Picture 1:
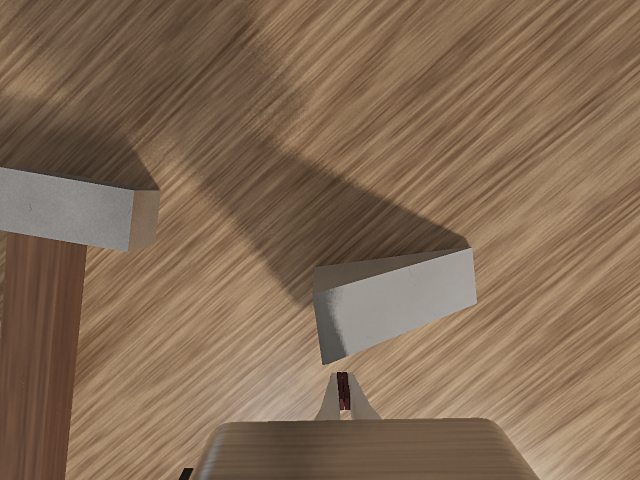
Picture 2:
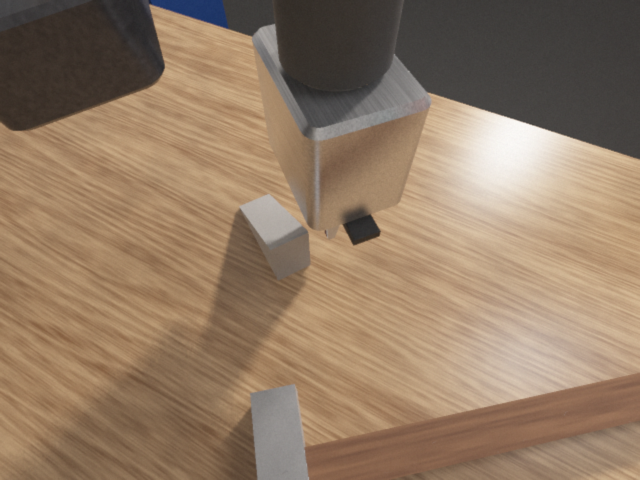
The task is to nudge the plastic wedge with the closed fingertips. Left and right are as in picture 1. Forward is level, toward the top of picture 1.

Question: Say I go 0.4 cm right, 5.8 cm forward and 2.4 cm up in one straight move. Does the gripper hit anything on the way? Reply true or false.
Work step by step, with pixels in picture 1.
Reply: Path of the gripper's tip: (341, 377) to (357, 251)
Height above the table: 2.0 cm to 4.4 cm
After 1.5 cm, a finger hits the plastic wedge at (330, 363).
Answer: true
